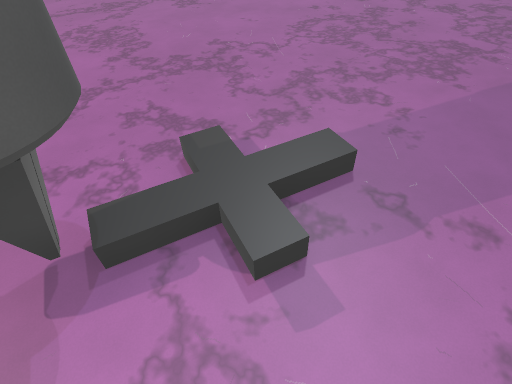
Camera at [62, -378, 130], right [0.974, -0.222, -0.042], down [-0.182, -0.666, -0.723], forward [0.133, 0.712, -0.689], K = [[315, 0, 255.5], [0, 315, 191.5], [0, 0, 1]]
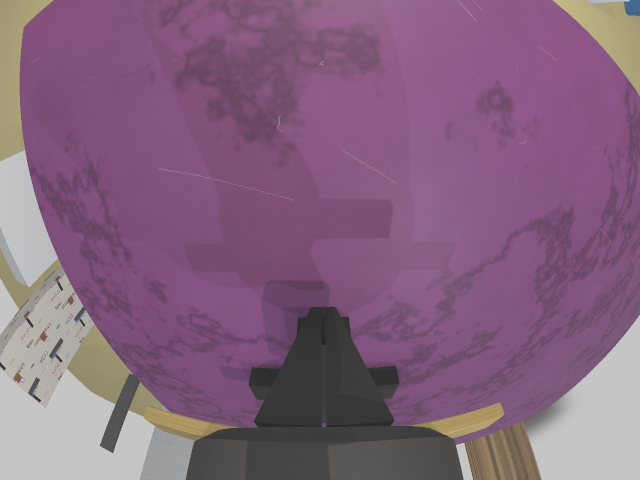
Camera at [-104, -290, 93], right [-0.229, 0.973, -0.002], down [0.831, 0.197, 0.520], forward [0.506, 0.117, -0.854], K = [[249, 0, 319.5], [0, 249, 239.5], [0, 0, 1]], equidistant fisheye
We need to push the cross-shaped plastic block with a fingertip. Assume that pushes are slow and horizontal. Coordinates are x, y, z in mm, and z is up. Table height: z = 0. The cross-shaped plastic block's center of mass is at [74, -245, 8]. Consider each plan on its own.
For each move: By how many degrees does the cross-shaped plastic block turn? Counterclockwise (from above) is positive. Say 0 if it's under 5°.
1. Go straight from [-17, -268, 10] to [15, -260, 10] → 0
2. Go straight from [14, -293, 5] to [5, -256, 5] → -18
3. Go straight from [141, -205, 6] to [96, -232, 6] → -13
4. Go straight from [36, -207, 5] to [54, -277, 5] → 35
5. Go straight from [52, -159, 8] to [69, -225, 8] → 0
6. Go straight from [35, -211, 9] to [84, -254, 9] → 0
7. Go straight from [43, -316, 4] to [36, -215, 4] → -44
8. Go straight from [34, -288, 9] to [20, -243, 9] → -26
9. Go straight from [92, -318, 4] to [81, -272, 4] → 0
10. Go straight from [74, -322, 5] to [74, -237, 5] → 0
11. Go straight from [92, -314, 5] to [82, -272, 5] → 0
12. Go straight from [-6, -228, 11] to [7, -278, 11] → 22
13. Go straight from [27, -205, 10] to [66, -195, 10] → -17
